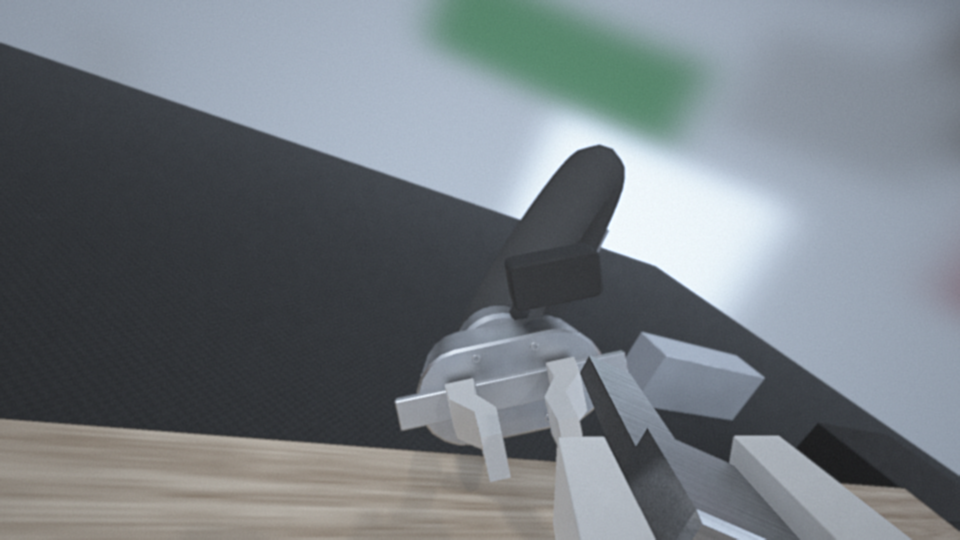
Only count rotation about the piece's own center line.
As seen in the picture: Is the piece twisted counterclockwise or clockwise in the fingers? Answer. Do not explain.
clockwise

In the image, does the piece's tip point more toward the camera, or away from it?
away

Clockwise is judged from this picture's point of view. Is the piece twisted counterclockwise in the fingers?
no
